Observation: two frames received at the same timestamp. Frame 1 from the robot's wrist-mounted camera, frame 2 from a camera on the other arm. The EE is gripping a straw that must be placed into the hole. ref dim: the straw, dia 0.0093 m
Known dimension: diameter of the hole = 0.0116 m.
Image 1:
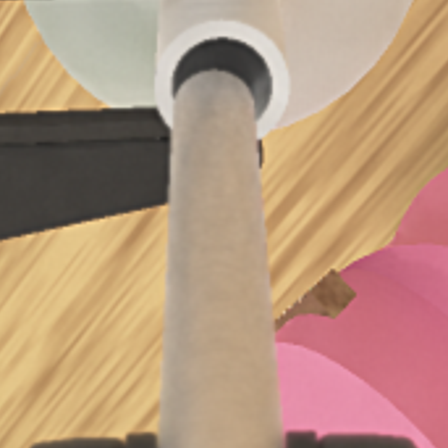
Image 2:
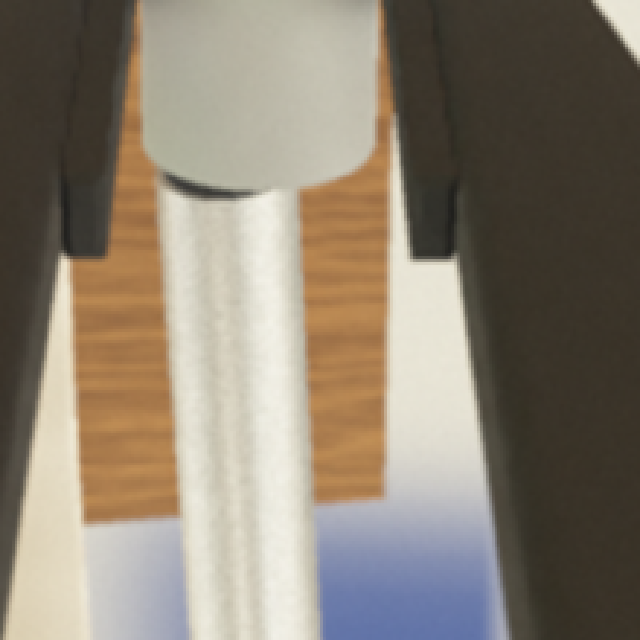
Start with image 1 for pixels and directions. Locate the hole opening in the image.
(221,86)
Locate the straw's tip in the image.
(213,110)
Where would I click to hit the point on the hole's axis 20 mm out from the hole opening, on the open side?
(223,150)
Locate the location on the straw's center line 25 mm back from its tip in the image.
(215,181)
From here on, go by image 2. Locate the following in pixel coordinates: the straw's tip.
(225,167)
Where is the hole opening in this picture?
(258,136)
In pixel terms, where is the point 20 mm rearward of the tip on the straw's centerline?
(242,426)
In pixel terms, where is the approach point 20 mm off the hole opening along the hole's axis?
(257,397)
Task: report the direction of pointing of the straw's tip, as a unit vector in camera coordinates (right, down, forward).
[-0.05, -0.94, -0.33]
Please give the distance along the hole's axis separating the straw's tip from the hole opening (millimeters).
1.8
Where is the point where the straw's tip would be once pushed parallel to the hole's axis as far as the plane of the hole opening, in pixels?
(225,143)
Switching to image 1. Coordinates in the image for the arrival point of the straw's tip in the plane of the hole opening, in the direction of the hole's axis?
(213,105)
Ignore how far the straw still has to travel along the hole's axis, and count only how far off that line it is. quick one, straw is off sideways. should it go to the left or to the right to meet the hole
to the right
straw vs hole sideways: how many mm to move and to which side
1.0 mm, right
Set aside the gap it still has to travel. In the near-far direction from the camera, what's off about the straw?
It's too far from the camera.
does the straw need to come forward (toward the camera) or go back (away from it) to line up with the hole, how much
forward, 2.2 mm
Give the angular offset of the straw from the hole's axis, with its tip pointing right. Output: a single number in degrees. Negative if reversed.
0
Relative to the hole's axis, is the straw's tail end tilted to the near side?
yes
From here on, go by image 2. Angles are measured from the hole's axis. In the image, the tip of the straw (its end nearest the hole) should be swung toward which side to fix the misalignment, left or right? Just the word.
right
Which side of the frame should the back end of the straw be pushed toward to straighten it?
Left
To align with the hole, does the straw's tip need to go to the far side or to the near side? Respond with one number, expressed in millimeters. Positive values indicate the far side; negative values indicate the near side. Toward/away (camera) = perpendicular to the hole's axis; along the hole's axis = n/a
0.9
